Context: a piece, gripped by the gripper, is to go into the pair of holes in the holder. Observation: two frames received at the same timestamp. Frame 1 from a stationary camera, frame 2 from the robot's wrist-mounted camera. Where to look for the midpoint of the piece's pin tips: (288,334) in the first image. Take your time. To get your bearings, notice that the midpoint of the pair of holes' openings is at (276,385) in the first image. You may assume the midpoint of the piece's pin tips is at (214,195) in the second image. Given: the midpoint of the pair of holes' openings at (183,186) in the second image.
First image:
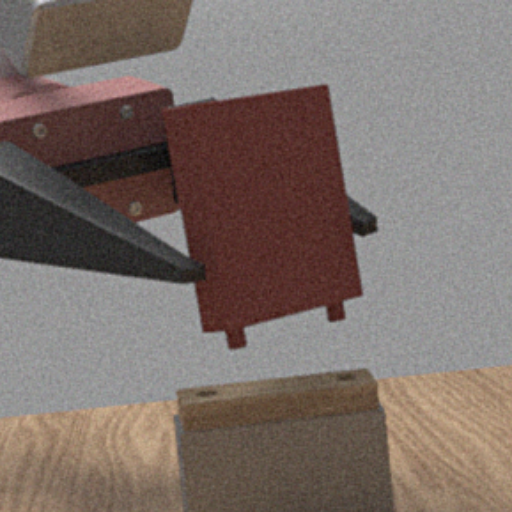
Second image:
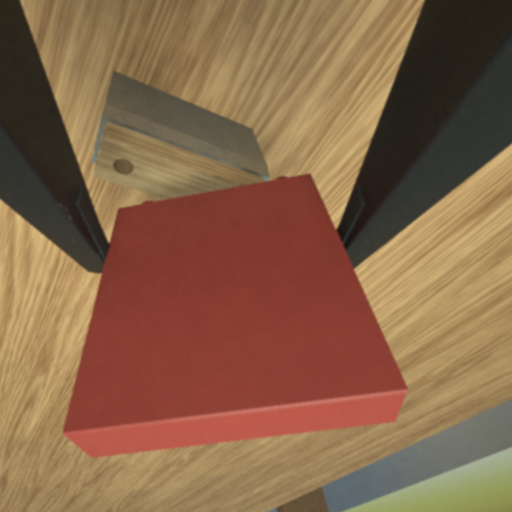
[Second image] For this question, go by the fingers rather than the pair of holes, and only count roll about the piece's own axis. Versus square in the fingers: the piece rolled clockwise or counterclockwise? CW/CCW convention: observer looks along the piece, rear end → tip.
counterclockwise
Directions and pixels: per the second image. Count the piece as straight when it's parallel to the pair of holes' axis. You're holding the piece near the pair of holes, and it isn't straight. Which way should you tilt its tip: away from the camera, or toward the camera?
toward
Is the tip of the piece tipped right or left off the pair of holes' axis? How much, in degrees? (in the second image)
right, 0.1°
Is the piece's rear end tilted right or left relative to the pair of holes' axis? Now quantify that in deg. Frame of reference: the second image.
left, 0.1°
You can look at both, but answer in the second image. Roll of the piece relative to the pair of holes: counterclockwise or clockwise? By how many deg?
counterclockwise, 35.6°
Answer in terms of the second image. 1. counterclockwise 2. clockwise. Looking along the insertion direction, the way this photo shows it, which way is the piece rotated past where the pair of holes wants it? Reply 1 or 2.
1
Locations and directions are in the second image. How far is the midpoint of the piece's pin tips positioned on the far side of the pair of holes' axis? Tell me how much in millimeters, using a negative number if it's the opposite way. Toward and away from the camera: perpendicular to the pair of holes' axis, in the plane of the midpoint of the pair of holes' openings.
-7
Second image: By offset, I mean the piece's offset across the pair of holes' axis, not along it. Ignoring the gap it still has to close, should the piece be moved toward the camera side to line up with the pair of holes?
No
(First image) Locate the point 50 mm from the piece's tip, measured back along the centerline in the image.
(260,171)
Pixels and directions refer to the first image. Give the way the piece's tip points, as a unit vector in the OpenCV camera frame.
[0.16, 0.97, 0.16]
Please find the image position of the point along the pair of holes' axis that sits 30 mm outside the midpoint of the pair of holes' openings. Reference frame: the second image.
(182,253)
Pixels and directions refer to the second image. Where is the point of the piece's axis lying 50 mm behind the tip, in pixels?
(224,322)
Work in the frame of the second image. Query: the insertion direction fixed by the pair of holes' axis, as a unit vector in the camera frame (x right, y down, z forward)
[-0.05, -0.81, 0.58]
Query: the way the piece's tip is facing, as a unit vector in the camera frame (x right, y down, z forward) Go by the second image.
[-0.05, -0.69, 0.72]
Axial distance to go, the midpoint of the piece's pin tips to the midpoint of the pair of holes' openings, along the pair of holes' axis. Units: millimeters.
13 mm
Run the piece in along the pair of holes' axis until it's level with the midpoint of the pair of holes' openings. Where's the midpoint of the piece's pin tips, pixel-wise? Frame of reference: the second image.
(212,169)
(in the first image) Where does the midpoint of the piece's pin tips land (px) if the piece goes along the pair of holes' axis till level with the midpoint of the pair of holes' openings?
(291,373)
